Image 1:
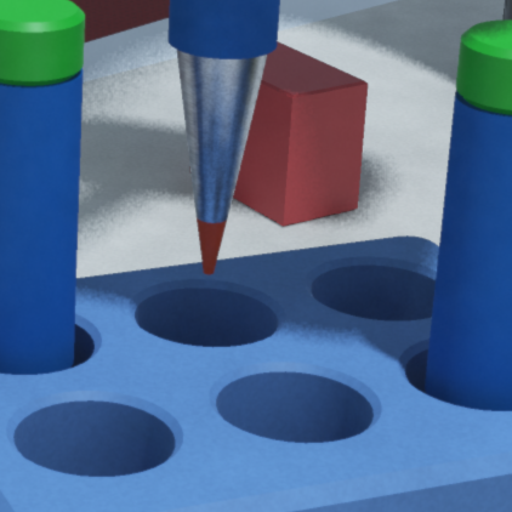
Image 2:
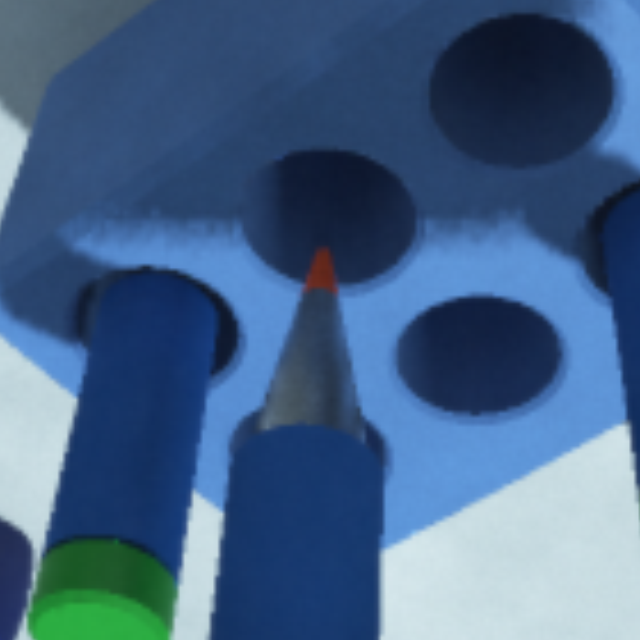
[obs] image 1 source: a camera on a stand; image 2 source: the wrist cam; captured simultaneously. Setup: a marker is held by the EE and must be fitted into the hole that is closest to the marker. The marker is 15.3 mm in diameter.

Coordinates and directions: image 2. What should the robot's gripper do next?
It's lined up and straight, so slide it straight in.
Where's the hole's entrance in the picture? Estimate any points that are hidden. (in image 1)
(206, 312)
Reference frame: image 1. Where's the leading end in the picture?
(208, 272)
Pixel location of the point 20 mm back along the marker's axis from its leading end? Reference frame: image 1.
(216, 145)
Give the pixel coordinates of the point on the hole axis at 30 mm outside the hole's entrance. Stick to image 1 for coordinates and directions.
(217, 121)
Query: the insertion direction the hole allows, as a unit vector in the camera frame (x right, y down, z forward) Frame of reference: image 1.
[-0.02, 0.93, 0.37]
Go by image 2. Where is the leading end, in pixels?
(323, 253)
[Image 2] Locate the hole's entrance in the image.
(327, 225)
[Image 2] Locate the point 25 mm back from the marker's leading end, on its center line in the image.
(311, 403)
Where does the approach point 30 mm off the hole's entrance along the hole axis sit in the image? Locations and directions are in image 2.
(314, 401)
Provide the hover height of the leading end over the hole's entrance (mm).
6.1
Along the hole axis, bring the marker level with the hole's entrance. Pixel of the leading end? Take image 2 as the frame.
(325, 221)
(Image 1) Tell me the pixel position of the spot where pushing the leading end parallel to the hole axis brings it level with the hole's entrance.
(206, 310)
